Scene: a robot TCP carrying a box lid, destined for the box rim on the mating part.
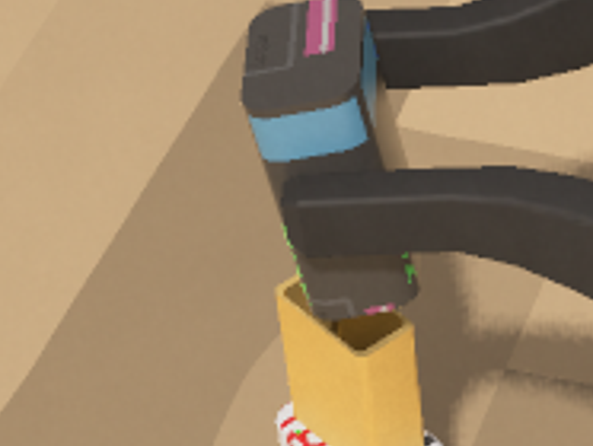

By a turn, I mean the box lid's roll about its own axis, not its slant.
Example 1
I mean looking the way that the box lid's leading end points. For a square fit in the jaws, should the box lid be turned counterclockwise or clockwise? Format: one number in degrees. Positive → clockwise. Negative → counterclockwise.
3
